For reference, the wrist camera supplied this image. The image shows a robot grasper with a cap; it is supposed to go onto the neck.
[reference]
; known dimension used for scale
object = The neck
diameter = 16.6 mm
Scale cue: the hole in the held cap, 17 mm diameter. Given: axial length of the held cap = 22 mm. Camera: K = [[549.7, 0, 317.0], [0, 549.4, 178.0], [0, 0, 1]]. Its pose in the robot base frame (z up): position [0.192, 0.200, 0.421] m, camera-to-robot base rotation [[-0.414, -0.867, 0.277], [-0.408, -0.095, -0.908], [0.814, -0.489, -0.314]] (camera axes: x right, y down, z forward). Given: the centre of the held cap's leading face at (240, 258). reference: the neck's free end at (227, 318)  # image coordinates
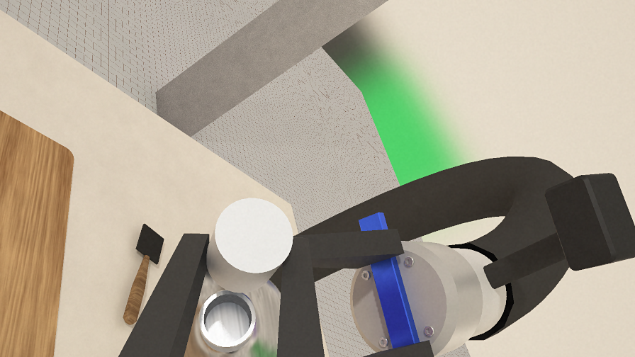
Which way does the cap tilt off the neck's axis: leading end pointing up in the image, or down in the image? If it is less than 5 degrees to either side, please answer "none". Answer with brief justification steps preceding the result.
Leading end at (240, 258)
20 mm back along its center line: (253, 236)
If it were straight, that would be at (243, 240)
The difference has a component of 4.6 px up in the image
At about 3.76 px/mm, that's 4.6 / 3.76 = 1.2 mm
Its back end leans asin(1.2 / 20) = 3° that way, so its leading end points down in the image
So: none
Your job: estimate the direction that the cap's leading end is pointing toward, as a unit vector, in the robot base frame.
[0.00, -0.71, -0.71]
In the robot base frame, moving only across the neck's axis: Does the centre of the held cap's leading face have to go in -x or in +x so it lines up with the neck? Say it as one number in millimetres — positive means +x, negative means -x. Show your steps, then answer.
Move right ≈ -2.7 mm, along [-0.42, -0.54, 0.73]
Move down in the image ≈ 16.2 mm, along [-0.91, 0.25, -0.34]
x: -2.7 × -0.42 + 16.2 × -0.91 = -13.6 mm
So: -13.6
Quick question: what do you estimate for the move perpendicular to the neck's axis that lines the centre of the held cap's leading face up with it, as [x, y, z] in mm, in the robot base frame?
[-13.6, 5.5, -7.4]
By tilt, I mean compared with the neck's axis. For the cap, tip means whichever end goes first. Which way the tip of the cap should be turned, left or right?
It should be turned to the right.
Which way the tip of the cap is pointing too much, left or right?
It points too much to the left.
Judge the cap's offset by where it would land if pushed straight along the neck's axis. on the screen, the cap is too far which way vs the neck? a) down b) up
b
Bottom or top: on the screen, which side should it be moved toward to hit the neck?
bottom
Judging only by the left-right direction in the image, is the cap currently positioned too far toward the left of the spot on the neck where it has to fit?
No
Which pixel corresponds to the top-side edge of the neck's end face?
(229, 289)
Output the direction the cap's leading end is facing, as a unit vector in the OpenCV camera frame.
[-0.28, 0.41, 0.86]
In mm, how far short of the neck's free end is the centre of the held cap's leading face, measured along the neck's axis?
Hard to tell from nearly end-on: probably 2 to 19 mm. A side view would help.
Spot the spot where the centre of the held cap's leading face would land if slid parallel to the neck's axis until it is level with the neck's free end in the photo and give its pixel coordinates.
(240, 262)
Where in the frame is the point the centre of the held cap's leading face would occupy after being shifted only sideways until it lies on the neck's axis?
(228, 315)
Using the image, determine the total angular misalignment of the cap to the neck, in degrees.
8 degrees
